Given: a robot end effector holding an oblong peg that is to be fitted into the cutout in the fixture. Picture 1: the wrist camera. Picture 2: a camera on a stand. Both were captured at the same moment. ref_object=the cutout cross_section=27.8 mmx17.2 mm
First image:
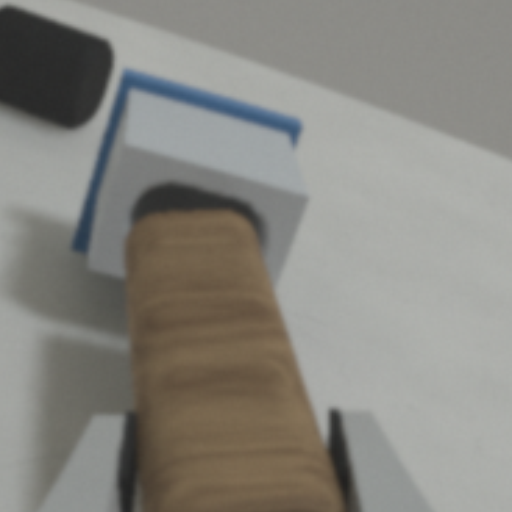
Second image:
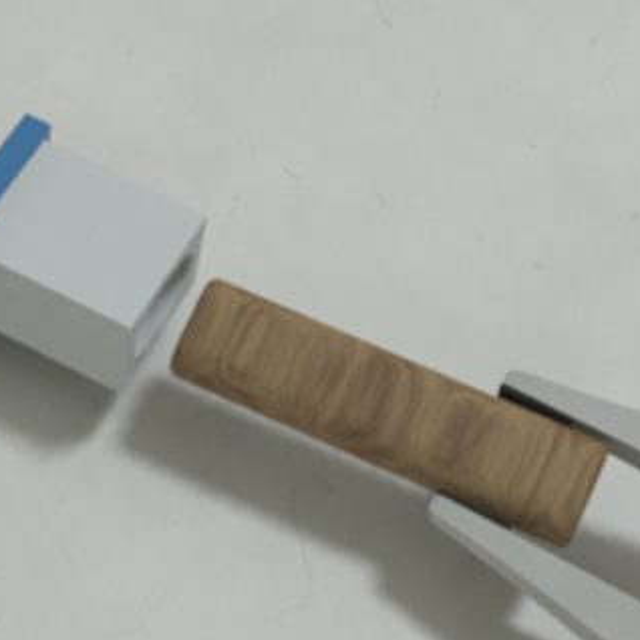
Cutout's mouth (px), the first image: (197, 232)
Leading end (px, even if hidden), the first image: (189, 245)
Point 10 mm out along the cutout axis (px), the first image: (198, 251)
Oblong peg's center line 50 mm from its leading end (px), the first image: (214, 371)
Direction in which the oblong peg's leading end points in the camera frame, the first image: [-0.13, -0.52, 0.85]
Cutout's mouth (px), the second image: (163, 304)
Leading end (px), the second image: (190, 324)
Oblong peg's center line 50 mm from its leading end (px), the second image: (392, 412)
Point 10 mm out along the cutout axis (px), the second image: (201, 323)
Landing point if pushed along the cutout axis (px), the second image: (160, 309)
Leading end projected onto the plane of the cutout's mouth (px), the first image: (189, 230)
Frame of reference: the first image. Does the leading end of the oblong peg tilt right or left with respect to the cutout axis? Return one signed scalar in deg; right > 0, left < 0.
-3.0
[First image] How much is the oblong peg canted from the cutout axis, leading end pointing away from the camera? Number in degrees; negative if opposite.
-1.3
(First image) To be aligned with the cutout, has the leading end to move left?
No
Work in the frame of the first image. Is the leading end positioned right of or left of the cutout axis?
Left
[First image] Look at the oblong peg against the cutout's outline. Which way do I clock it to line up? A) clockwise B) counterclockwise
A
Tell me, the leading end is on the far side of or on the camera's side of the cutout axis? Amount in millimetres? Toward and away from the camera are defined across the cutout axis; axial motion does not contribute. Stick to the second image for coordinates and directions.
Camera's side, 0.9 mm
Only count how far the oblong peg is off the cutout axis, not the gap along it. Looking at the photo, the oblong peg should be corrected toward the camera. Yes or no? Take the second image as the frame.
No
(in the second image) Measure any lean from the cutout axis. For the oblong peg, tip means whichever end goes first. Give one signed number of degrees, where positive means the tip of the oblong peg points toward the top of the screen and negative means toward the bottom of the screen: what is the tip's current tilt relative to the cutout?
-2.7
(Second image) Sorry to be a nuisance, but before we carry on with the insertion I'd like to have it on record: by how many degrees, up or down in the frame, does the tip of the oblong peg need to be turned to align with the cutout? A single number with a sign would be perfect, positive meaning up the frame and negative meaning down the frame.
+2.7°
